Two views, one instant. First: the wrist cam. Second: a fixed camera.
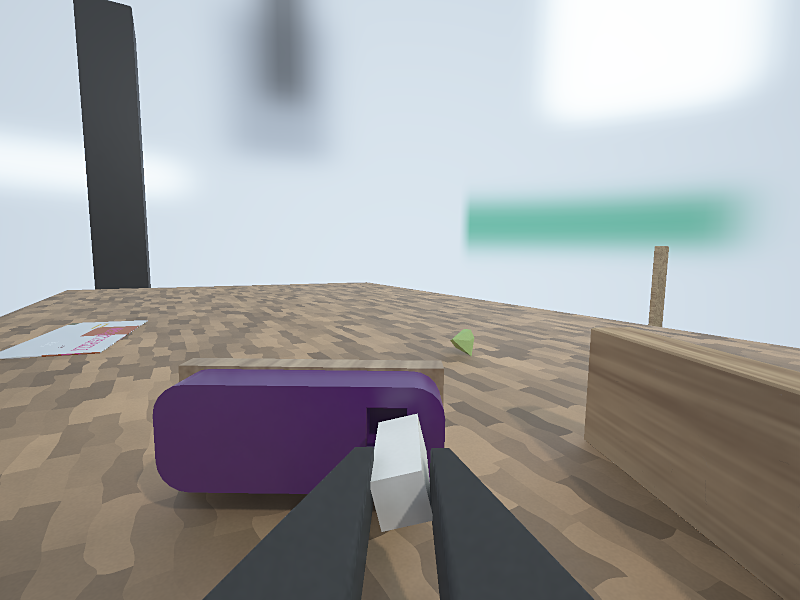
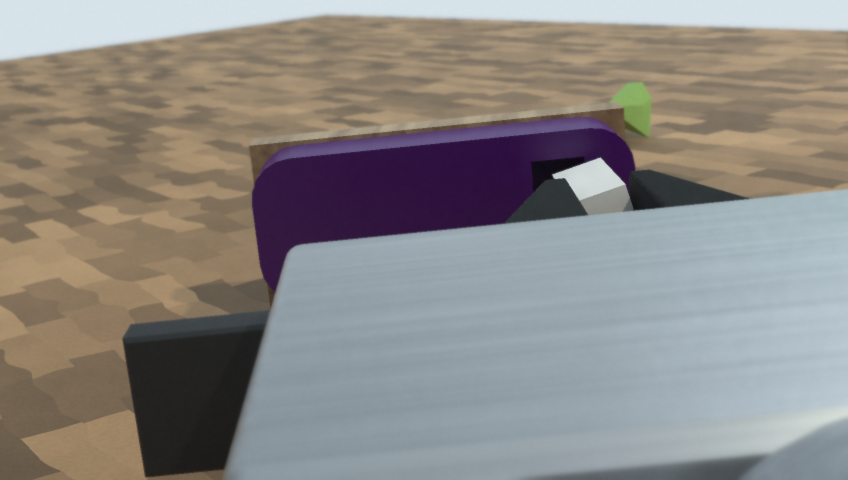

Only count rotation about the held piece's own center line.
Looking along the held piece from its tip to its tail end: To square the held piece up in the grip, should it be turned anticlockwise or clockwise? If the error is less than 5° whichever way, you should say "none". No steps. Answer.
anticlockwise

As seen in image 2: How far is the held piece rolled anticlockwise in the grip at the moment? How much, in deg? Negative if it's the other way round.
14

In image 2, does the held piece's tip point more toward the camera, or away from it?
away

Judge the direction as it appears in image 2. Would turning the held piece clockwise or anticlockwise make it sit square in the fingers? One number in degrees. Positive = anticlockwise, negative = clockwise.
-14

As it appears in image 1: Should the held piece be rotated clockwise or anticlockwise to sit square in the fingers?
clockwise
